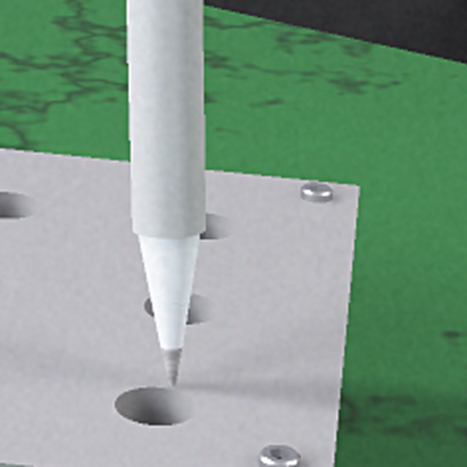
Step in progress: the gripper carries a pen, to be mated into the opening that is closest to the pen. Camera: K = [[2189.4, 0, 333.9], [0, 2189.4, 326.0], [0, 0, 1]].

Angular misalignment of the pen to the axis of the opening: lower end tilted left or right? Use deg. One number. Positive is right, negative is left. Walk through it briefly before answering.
Lower end at (172, 384)
30 mm back along its center line: (166, 106)
If it were straight, that would be at (191, 119)
The difference has a component of 25.2 px left
At about 9.87 px/mm, that's 25.2 / 9.87 = 2.6 mm
Its rear end leans asin(2.6 / 30) = 5° that way, so its lower end points right
Final answer: 5
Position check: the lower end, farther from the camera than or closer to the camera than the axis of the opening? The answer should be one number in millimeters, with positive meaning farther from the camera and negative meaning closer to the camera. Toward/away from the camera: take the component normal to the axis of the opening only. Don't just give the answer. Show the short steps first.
Lower end at (172, 384), opening at (156, 406)
Gap along the axis ≈ 0.2 mm
Pushed straight in, it lands at (172, 386)
Its miss has a component of 21.0 px farther from the camera
Scale that way ≈ 4.36 px/mm
Offset = 21.0 / 4.36 = 4.8 mm
Final answer: 4.8
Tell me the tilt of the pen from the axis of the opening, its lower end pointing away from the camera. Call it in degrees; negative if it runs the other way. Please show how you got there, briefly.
If it were straight, the pen would be seen about 63° from end-on
It's seen about 72° from end-on
Its rear end leans 72 - 63 = 9° farther from the camera, so its lower end points closer to the camera
Final answer: -9
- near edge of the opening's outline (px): (154, 425)
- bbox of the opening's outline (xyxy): [114, 387, 197, 425]
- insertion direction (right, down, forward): [-0.09, 0.90, 0.43]
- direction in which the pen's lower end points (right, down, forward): [0.00, 0.96, 0.29]
